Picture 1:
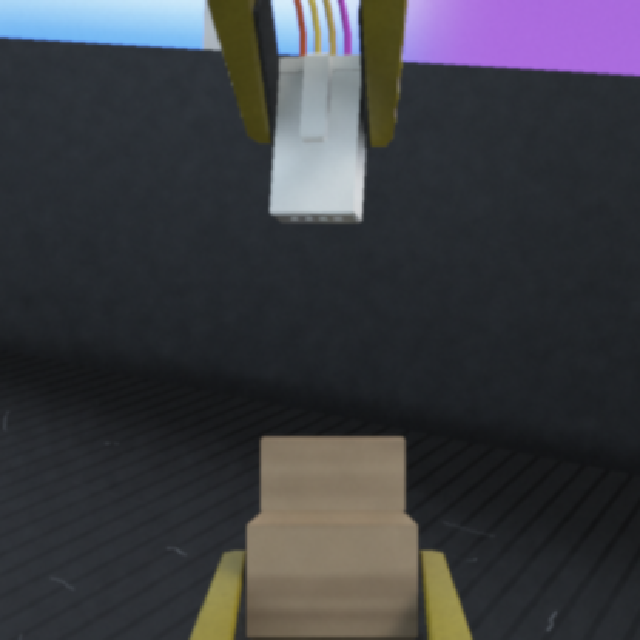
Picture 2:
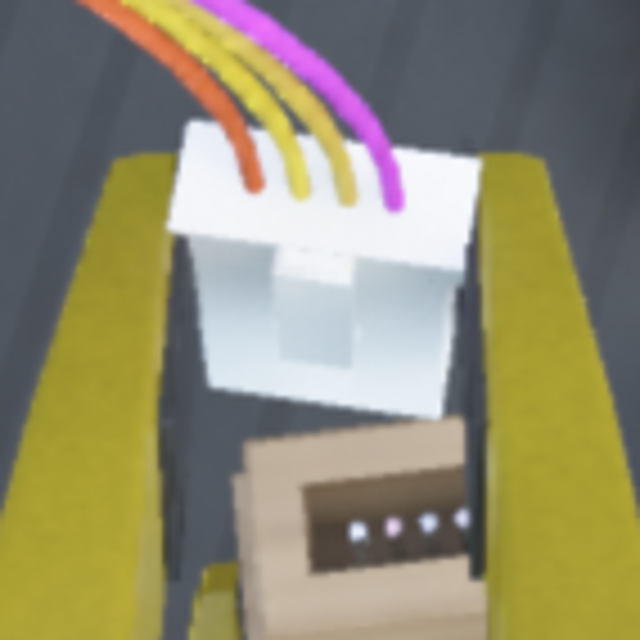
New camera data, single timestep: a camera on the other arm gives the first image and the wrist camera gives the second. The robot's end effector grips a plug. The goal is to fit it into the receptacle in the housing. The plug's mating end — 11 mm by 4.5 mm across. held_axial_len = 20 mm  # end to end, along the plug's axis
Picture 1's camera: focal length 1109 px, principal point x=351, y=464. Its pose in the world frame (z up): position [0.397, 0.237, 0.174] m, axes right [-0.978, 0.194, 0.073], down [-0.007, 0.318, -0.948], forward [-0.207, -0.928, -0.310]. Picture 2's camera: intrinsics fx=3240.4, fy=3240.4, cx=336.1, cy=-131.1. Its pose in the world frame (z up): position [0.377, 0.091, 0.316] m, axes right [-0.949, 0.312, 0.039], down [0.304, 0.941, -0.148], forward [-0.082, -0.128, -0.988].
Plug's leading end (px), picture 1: x=315, y=218
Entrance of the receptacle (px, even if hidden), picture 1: x=333, y=439
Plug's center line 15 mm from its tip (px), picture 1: x=323, y=104
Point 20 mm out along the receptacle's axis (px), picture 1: x=333, y=284
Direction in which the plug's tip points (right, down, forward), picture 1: [-0.06, 1.00, -0.04]
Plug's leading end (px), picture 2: x=331, y=360
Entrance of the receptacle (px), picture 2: x=409, y=517
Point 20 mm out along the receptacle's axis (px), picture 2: x=388, y=399
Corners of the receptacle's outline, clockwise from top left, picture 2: x=300, y=484, x=508, y=458, x=520, y=550, x=309, y=575
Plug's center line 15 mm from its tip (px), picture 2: x=326, y=241
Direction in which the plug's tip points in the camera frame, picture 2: [0.01, 0.48, 0.88]
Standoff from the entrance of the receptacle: 28 mm
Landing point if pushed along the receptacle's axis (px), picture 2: x=370, y=532
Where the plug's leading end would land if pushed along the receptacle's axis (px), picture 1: x=315, y=439
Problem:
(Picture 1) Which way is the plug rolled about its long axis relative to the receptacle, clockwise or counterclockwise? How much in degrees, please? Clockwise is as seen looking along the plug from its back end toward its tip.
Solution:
14.6 degrees clockwise
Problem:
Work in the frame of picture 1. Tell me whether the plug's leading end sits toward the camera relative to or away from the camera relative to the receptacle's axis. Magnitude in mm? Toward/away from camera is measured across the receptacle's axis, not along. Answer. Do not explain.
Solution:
1 mm toward
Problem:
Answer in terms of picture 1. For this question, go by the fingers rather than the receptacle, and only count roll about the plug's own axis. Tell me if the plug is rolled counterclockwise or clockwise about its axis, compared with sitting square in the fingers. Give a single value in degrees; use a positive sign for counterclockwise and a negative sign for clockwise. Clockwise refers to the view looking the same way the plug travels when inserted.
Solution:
-8.6
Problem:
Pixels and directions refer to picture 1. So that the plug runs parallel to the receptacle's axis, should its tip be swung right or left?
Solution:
Right
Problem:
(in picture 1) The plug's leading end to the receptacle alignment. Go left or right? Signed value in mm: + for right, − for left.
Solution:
+2
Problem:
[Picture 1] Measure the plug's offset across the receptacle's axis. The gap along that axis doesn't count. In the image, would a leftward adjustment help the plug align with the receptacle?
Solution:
No
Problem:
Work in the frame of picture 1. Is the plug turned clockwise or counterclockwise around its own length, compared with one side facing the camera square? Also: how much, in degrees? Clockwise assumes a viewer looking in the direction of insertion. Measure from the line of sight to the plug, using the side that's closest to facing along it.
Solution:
17.4 degrees clockwise
